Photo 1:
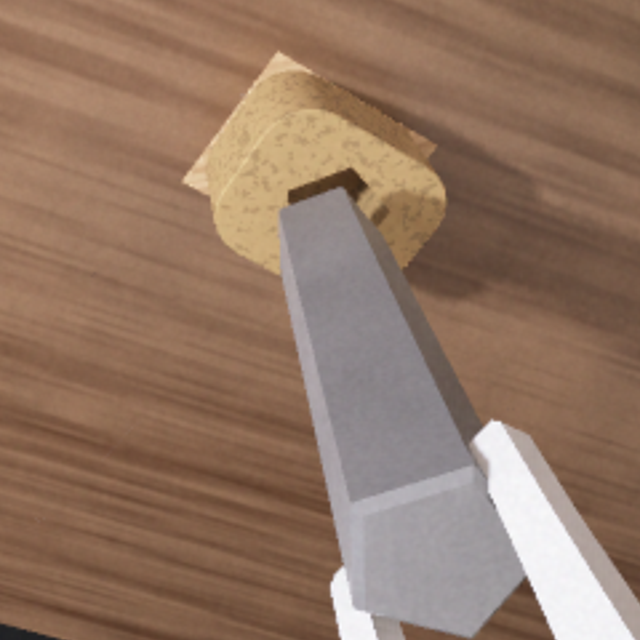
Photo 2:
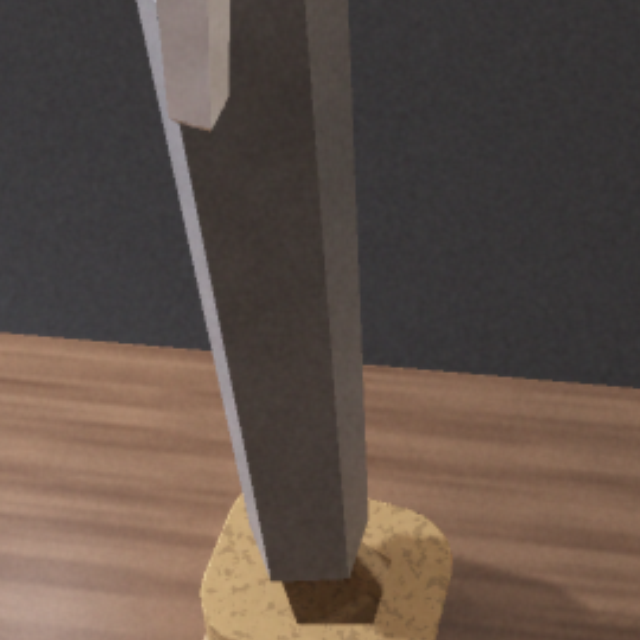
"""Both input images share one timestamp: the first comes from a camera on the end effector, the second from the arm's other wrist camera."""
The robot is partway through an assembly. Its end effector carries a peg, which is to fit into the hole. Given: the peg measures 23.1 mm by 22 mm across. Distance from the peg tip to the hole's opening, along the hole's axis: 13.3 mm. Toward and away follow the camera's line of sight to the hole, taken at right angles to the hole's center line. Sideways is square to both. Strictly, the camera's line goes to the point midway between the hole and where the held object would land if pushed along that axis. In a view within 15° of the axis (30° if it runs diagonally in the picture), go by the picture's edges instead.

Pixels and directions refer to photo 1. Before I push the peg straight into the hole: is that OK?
No. Tilt the peg's rear end 10 deg to the far side, pivoting on its tip. Move the peg 4 mm right and 4 mm to the far side. Then guide it straight in.

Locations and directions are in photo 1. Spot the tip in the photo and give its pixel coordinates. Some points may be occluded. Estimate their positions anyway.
(324, 236)

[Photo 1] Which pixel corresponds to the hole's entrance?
(334, 215)

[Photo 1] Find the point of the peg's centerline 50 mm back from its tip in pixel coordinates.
(363, 344)

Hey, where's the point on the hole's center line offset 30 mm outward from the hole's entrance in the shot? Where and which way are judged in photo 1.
(364, 288)

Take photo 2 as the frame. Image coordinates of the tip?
(309, 541)

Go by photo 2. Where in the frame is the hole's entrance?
(333, 577)

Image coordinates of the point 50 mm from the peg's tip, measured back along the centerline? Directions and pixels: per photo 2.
(283, 341)

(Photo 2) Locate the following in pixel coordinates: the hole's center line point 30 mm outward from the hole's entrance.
(343, 501)

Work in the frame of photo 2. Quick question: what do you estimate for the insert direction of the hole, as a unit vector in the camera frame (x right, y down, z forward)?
[0.04, 0.52, 0.85]

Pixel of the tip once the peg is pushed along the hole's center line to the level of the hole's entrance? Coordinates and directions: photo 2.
(307, 572)

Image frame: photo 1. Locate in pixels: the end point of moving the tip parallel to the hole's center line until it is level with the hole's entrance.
(313, 207)

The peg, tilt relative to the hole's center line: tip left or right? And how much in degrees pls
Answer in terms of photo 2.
right, 7 deg

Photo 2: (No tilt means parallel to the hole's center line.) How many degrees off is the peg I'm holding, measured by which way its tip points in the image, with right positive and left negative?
7°
